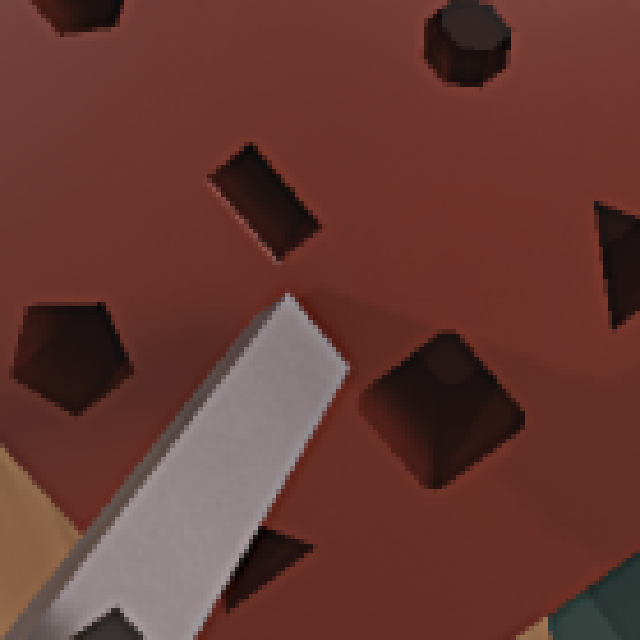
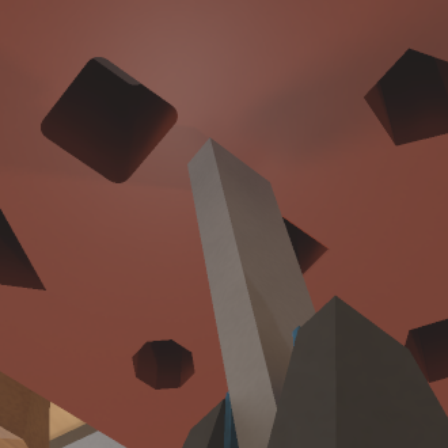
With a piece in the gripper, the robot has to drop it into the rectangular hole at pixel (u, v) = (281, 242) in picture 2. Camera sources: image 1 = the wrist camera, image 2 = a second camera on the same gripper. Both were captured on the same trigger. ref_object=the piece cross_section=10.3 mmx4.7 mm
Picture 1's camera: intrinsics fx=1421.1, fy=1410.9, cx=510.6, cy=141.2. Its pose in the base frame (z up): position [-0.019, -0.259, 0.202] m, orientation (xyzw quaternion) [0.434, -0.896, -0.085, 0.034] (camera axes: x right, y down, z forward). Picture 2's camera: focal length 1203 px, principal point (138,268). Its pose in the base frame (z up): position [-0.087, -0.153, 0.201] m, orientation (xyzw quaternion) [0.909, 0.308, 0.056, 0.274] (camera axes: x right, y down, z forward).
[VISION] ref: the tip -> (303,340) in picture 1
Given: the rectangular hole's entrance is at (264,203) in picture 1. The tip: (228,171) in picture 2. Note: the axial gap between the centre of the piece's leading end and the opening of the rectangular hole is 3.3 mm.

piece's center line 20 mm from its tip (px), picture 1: (244,428)
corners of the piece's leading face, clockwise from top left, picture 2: (210,141), (263,181), (246,201), (193,162)
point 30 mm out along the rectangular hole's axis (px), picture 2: (290,372)
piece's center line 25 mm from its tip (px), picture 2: (249,249)
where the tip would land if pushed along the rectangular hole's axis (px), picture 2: (228,160)
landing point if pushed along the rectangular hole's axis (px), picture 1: (308,330)
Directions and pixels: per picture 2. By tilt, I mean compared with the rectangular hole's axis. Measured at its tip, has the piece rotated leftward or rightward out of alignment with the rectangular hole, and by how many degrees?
Leftward, 6°
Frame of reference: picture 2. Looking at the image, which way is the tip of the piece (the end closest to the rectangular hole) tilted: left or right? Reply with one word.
left
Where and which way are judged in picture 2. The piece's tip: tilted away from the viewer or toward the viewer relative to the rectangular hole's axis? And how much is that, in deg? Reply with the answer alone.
away, 7°
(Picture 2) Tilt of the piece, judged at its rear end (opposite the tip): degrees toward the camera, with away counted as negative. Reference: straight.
7°
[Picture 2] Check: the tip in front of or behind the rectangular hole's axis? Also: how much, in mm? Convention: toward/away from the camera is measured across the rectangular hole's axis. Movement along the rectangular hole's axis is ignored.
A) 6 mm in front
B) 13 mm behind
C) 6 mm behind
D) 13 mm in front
D
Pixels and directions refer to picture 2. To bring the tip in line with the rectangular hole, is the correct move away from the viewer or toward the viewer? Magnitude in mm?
away, 13 mm
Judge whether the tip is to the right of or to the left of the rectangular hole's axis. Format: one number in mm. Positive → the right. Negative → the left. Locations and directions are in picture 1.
4
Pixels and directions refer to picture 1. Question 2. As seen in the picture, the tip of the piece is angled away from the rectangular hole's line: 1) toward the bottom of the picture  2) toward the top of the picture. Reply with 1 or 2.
2
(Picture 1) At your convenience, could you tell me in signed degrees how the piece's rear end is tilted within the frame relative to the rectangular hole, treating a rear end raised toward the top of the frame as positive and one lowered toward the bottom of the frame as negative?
-6°
